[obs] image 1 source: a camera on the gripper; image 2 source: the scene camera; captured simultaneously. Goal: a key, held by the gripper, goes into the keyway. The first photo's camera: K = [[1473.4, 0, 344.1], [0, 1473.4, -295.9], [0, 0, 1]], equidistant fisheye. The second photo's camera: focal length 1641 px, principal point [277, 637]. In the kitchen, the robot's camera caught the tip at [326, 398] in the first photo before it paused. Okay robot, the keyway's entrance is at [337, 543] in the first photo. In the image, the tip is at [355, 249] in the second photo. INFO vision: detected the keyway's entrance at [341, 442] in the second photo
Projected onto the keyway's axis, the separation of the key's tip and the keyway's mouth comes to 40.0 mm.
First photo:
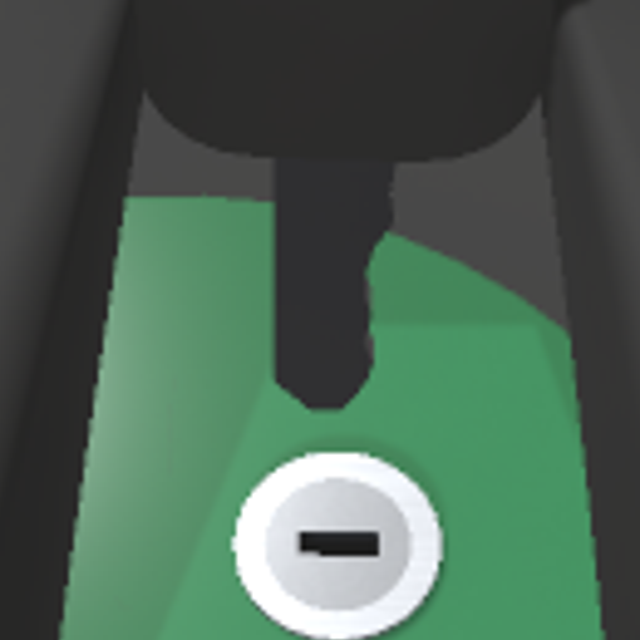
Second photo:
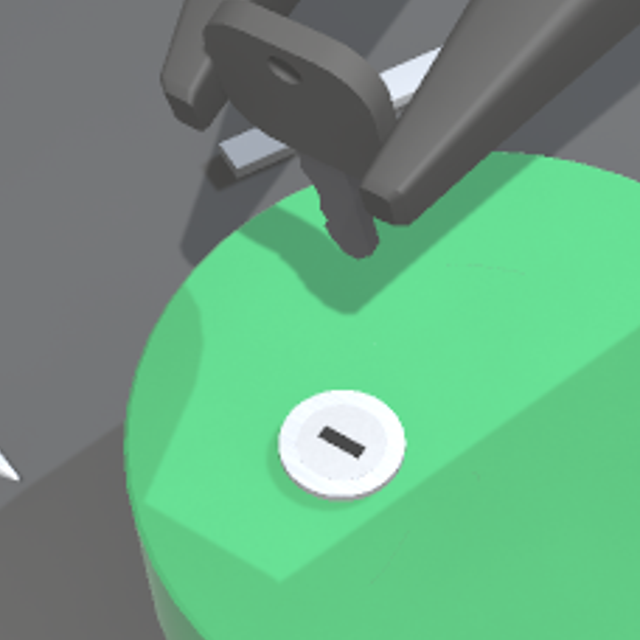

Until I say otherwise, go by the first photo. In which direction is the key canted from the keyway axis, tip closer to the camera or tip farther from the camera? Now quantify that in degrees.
15° closer
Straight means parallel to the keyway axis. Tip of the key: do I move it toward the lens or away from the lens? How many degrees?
Away from the lens, 15°
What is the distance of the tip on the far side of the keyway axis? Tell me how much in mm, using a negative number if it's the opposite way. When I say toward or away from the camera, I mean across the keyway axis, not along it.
-2.0
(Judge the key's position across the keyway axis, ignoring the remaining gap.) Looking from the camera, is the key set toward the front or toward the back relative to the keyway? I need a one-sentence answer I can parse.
It is set toward the front.
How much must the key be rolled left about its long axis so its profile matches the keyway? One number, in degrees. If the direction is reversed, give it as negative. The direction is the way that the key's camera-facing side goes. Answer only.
1
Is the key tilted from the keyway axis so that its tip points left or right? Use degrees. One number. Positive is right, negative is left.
-1
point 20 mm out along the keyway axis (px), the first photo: [339, 471]
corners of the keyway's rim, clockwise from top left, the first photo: [298, 530], [378, 533], [377, 556], [297, 554]
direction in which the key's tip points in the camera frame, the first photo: [-0.04, 0.90, 0.44]
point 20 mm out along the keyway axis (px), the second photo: [340, 357]
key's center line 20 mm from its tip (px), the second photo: [326, 161]
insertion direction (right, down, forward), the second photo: [0.04, 0.45, 0.89]
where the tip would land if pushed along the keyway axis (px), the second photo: [355, 435]
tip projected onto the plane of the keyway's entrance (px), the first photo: [325, 564]
